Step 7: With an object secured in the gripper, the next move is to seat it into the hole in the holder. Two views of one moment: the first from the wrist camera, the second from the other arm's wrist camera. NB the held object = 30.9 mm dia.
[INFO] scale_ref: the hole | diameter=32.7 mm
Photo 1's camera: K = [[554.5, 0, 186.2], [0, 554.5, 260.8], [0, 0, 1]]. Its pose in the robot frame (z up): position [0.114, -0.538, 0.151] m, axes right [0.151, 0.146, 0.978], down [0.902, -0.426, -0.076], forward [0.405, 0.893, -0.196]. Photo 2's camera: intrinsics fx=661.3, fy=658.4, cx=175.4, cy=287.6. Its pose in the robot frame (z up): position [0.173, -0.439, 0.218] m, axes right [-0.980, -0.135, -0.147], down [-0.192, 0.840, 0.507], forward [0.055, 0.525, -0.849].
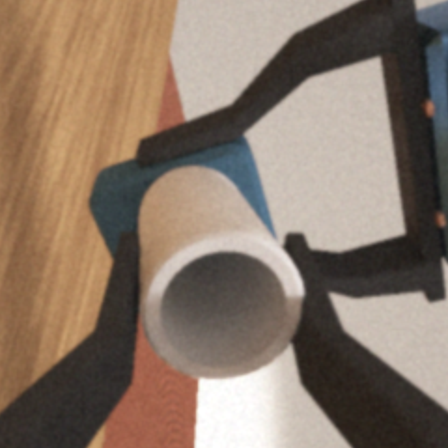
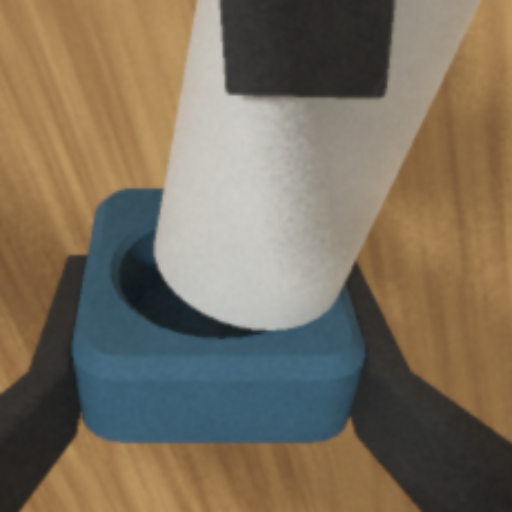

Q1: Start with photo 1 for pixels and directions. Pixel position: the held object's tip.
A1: (192, 219)
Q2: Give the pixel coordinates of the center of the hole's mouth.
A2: (192, 230)
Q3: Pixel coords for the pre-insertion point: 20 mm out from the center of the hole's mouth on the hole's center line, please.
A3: (194, 265)
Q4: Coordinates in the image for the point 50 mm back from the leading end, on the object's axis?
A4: (214, 285)
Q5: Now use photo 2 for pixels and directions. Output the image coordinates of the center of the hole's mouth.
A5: (215, 265)
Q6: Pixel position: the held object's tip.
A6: (248, 256)
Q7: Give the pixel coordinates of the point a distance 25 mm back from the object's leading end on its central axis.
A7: (291, 124)
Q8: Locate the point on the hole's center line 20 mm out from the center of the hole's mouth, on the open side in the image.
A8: (221, 158)
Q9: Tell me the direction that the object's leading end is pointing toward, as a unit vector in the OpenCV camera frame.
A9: [-0.15, 0.68, 0.71]
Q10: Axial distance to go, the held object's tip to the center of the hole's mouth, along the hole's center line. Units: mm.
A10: 3.0 mm
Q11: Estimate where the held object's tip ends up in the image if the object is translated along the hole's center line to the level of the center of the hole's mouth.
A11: (247, 271)
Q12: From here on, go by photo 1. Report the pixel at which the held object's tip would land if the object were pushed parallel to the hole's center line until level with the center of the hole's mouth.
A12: (192, 214)
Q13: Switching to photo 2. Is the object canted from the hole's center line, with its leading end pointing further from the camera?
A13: Yes
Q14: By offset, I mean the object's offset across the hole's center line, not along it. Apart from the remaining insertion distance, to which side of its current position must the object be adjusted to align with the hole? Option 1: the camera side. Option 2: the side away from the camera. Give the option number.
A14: 2
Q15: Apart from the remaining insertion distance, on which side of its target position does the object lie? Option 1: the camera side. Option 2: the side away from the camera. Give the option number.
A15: 1
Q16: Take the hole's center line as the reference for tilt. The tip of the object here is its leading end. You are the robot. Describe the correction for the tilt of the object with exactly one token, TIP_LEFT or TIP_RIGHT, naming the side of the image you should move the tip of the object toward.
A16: TIP_RIGHT
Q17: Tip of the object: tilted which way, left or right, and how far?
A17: 9° to the left
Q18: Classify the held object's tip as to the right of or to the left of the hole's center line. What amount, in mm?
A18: Right, 5.3 mm
